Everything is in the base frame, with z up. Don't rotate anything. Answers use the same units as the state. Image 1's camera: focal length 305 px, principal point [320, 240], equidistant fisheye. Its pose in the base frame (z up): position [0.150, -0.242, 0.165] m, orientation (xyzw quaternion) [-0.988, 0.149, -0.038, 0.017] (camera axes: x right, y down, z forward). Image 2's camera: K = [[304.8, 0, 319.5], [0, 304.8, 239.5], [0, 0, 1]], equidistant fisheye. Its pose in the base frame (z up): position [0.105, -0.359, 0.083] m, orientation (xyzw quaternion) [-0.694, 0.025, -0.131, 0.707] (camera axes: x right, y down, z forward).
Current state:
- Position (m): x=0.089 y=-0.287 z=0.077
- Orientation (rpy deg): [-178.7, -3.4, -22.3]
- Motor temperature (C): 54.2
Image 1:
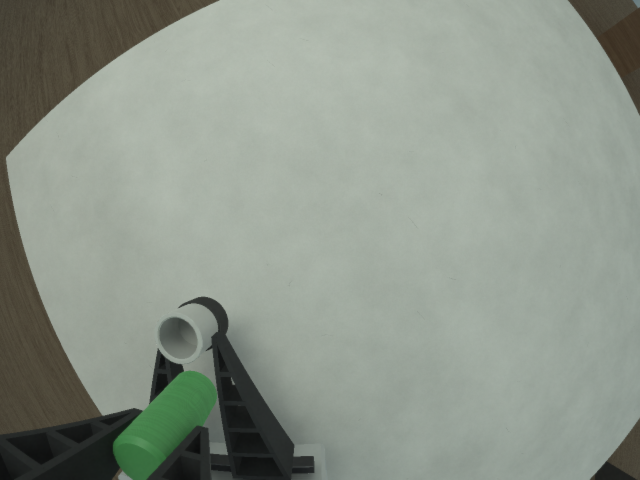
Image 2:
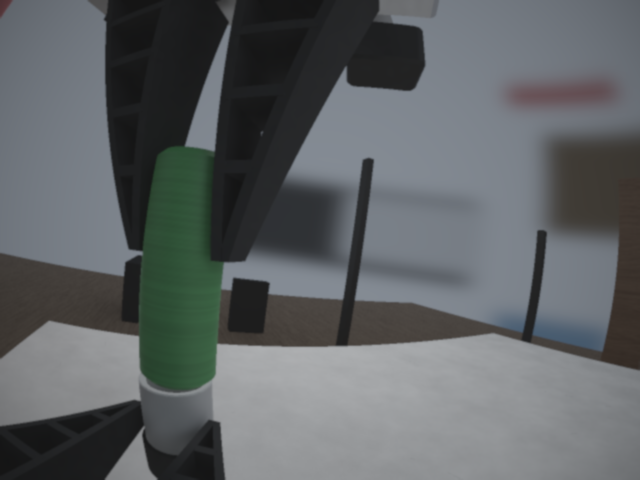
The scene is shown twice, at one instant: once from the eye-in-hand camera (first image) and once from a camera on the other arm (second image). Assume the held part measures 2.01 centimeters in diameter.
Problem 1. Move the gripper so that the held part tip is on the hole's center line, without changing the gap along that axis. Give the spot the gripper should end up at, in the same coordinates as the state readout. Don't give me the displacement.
x=0.083 y=-0.265 z=0.077
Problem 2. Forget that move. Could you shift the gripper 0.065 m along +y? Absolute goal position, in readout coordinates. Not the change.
x=0.089 y=-0.222 z=0.077
